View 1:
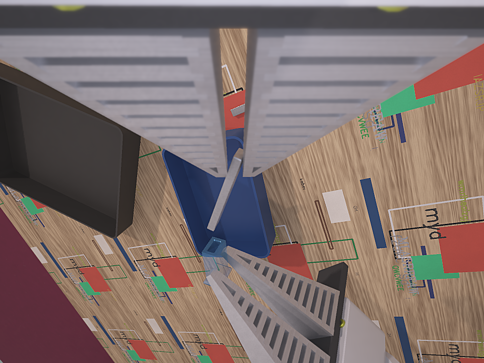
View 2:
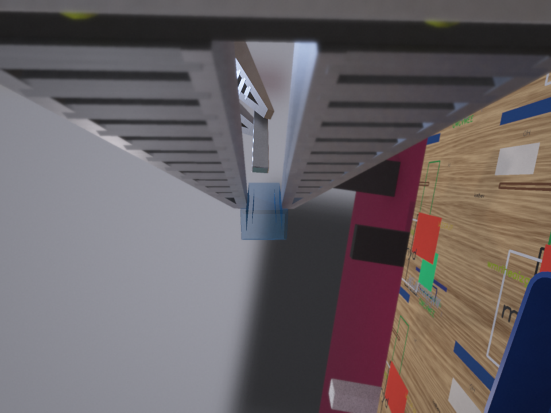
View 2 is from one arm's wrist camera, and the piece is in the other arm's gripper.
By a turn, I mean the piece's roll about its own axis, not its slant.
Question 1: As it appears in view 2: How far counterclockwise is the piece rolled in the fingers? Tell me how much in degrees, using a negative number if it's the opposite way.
20.5

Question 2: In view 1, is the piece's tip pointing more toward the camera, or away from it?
Away

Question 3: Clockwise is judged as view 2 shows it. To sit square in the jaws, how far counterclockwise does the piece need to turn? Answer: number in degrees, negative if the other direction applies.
-20.5
